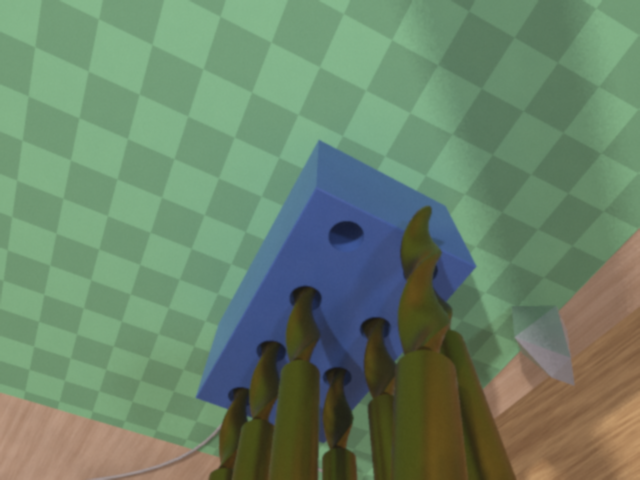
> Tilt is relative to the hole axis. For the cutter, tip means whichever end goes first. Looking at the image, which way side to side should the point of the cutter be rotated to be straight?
Left
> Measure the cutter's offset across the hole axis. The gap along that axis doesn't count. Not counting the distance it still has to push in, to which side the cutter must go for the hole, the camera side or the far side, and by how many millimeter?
To the far side, 1.6 mm.
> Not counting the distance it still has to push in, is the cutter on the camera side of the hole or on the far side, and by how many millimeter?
On the camera side, 1.6 mm.
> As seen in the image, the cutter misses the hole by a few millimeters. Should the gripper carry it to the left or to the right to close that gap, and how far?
To the left, 25.9 mm
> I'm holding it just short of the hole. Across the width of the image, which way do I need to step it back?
To the left.
